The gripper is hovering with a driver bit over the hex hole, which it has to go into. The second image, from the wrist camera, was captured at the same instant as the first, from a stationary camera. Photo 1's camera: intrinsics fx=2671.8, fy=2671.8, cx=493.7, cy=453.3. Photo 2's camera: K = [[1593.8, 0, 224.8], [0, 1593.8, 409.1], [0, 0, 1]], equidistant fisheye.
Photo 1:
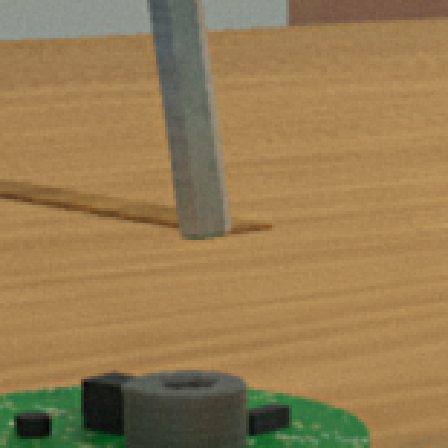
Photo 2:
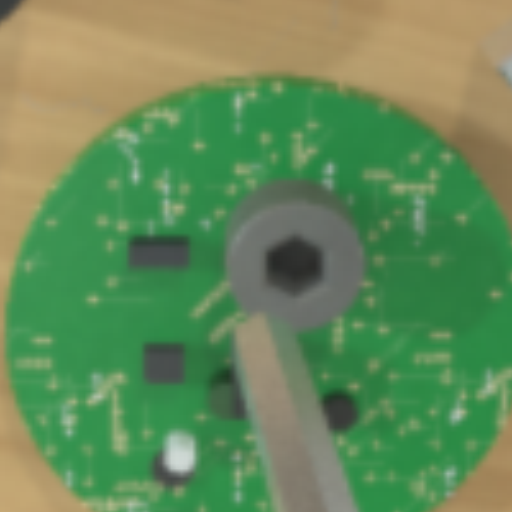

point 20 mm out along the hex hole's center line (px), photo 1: [182, 257]
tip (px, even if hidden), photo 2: [261, 339]
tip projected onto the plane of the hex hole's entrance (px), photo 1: [209, 375]
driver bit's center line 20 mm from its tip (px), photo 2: [286, 419]
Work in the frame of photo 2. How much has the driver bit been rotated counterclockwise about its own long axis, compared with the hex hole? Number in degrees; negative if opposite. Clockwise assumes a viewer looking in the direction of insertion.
0
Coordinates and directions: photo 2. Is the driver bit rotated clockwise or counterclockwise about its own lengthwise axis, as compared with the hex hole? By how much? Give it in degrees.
0 deg
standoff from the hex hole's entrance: 23 mm
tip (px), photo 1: [206, 235]
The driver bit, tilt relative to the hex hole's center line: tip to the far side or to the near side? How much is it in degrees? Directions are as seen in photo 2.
near side, 5 deg
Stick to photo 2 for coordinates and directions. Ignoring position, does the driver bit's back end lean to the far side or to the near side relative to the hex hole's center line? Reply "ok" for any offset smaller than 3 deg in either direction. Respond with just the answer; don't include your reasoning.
far side
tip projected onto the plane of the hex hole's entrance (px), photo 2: [253, 273]
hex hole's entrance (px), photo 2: [296, 269]
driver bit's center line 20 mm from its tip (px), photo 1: [190, 110]
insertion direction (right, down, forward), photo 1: [-0.01, 0.97, 0.23]
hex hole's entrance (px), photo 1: [185, 382]
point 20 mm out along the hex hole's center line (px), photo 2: [307, 326]
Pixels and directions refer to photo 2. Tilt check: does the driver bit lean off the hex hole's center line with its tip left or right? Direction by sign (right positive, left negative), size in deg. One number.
-5
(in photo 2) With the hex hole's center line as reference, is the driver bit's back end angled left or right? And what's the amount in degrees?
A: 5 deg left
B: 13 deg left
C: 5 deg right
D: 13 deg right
C
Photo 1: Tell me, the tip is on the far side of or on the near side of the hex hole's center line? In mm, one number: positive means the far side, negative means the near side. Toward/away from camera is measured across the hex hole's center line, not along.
+5
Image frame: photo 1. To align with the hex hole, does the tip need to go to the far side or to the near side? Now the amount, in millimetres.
near side, 5 mm
